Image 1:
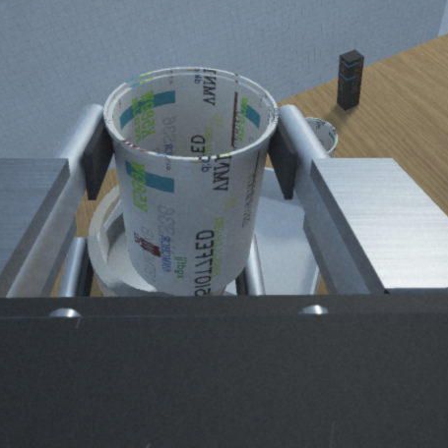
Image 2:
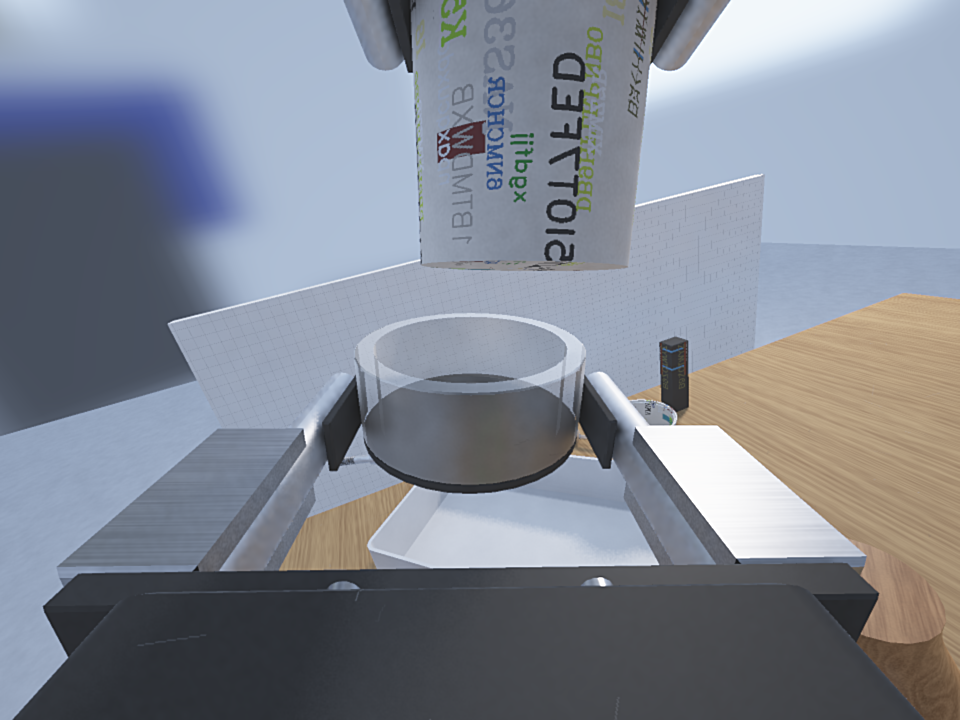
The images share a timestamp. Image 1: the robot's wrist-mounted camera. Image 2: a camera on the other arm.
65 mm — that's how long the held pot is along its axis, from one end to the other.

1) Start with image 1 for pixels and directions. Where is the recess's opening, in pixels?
(162, 227)
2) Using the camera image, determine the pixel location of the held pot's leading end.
(189, 238)
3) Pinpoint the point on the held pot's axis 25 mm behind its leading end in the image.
(190, 194)
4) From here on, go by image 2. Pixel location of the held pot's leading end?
(521, 267)
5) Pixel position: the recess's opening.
(470, 342)
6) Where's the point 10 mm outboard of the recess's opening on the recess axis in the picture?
(470, 313)
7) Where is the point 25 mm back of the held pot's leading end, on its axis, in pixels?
(525, 160)
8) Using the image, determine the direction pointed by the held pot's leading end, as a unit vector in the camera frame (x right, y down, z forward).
[-0.01, 0.98, 0.18]
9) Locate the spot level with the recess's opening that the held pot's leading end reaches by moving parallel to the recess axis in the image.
(517, 368)
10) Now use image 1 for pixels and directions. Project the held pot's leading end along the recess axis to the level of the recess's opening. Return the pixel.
(189, 269)
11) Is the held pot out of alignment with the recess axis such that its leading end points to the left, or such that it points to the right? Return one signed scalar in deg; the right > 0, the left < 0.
-1
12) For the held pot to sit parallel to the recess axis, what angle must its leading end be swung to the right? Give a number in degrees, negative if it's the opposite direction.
+1
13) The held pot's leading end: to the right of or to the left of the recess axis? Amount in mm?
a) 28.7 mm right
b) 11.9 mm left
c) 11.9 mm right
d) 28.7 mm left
c
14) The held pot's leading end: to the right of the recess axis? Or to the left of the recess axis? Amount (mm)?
11.9 mm right
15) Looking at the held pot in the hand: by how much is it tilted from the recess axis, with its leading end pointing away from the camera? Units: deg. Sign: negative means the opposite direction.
-11
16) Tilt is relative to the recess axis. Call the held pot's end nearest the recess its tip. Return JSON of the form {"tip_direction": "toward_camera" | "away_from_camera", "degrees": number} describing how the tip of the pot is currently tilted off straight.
{"tip_direction": "toward_camera", "degrees": 11}
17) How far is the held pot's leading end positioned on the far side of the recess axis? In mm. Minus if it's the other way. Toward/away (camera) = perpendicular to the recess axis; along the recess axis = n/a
-22.0
